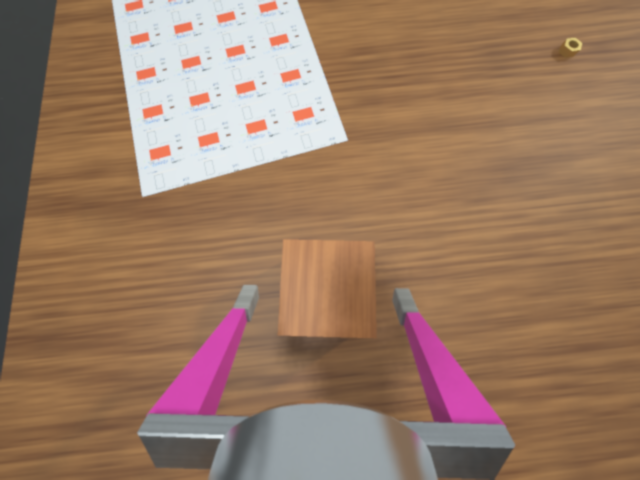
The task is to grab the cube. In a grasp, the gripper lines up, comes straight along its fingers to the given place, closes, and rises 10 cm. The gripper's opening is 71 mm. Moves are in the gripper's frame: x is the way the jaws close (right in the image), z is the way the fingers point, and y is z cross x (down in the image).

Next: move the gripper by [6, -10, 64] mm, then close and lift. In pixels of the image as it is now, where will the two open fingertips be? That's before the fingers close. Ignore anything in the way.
[285, 226] and [384, 228]

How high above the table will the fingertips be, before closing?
56 mm

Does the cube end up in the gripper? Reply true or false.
false

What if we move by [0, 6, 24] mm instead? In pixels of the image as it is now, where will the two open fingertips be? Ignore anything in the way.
[268, 275] and [382, 277]

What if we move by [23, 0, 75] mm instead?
[309, 232] and [401, 233]

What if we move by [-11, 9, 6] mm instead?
[243, 297] and [369, 300]

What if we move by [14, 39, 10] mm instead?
[291, 331] and [404, 334]

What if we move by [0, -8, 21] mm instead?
[264, 259] and [386, 261]

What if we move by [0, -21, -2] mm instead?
[253, 258] and [399, 261]

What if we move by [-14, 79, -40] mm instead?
[230, 457] and [364, 462]

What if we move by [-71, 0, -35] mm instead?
[70, 340] and [239, 345]
